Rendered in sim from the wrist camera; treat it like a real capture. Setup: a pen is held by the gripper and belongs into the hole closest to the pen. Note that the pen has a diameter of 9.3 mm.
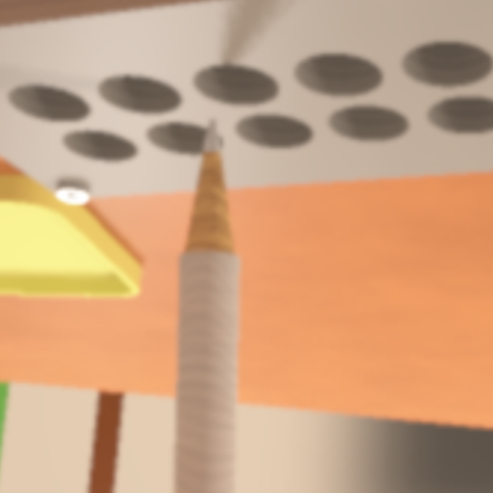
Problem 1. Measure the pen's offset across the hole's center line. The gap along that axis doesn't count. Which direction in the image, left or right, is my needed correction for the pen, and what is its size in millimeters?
Right, 3.1 mm

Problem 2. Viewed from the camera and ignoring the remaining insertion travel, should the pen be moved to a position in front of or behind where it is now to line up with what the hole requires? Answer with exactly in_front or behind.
in_front

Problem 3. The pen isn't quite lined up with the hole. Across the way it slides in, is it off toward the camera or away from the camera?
away

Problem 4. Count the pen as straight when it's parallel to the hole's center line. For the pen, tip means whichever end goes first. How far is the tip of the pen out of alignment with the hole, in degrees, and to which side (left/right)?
4 degrees, left

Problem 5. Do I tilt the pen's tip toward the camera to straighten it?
No.
